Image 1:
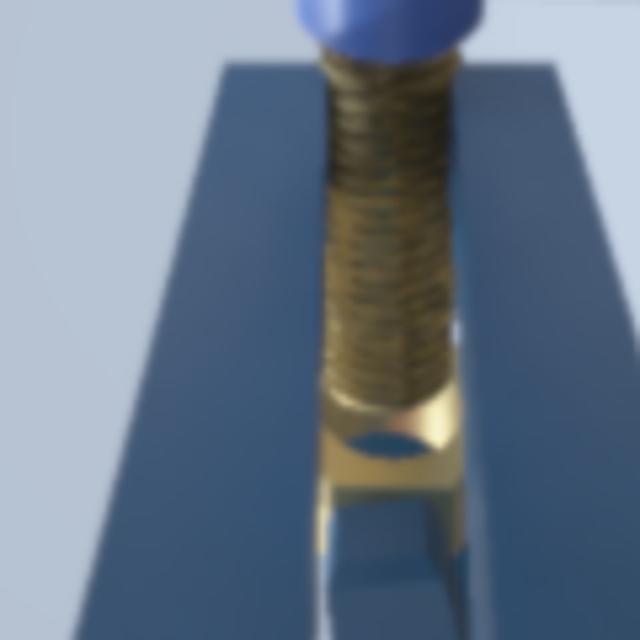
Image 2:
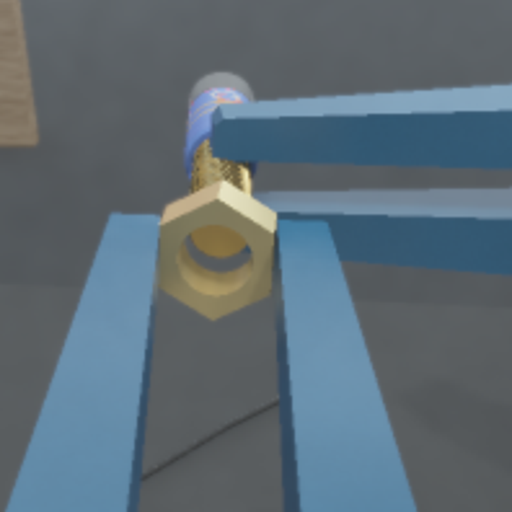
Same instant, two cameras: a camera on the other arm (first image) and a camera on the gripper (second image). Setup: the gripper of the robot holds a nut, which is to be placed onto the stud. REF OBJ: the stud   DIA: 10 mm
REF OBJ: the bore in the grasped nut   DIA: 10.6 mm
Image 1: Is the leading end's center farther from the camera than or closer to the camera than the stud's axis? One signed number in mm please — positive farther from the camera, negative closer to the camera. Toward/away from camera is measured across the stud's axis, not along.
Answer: 0.0

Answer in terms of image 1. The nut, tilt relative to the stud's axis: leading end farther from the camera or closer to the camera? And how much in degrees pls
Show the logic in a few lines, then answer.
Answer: Leading end at (391, 407)
10 mm back along its center line: (388, 494)
If it were straight, that would be at (390, 502)
The difference has a component of 7.7 px farther from the camera
At about 9.05 px/mm, that's 7.7 / 9.05 = 0.9 mm
Its tail end leans asin(0.9 / 10) = 5° that way, so its leading end points closer to the camera
Final answer: closer, 5 deg

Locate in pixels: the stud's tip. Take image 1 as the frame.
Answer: (388, 372)

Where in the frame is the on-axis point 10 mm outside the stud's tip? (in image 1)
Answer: (387, 470)

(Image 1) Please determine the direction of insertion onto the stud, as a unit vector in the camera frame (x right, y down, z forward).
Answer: [0.00, -0.81, -0.59]

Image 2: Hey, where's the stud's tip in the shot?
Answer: (220, 228)

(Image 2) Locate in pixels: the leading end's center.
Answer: (220, 239)

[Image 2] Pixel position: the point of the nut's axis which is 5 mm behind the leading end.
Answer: (217, 251)

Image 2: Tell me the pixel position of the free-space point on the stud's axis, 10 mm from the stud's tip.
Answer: (220, 254)

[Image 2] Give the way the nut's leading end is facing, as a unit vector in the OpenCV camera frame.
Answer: [0.09, -0.36, 0.93]

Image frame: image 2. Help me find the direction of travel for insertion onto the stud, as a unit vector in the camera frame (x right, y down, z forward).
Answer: [0.00, -0.38, 0.93]

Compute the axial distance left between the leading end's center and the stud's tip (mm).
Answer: 3.5 mm

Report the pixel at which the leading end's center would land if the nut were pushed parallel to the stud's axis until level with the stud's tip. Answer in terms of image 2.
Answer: (220, 230)

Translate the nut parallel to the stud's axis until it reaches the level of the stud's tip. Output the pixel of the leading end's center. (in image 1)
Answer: (391, 372)

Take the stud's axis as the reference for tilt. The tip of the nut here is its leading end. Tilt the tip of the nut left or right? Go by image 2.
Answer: Left

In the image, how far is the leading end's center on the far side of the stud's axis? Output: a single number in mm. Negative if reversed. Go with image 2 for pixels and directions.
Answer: 0.2
